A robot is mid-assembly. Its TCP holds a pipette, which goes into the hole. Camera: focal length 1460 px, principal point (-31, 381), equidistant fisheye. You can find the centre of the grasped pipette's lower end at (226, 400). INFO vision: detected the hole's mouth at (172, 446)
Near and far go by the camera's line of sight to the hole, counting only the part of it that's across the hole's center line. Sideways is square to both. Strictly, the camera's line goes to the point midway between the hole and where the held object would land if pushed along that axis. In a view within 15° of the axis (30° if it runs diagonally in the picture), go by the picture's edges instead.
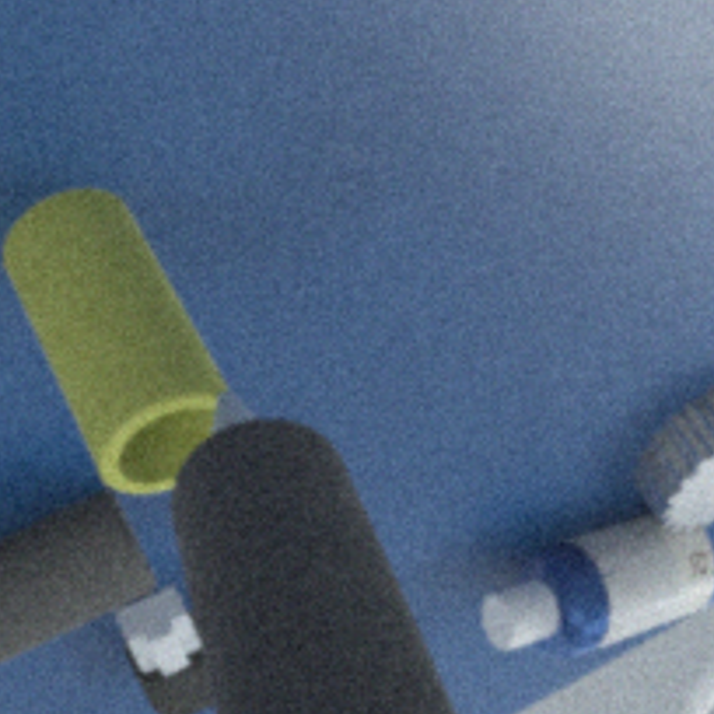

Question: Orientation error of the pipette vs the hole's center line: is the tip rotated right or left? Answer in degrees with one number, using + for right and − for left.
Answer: 5

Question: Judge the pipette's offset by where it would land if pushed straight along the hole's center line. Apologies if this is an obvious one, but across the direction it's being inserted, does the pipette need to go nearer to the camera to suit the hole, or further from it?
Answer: further

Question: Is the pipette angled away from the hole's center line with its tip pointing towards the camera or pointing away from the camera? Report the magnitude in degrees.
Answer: 29° away
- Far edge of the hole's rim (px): (187, 473)
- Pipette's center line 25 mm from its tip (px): (266, 517)
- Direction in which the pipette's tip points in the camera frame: [0.00, -0.43, 0.90]
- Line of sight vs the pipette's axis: 28°

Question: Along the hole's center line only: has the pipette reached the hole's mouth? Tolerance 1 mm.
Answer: Yes
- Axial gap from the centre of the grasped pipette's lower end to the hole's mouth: 0.7 mm
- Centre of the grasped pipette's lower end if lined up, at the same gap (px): (174, 451)
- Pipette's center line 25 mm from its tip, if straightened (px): (323, 582)
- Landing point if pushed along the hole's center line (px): (223, 395)
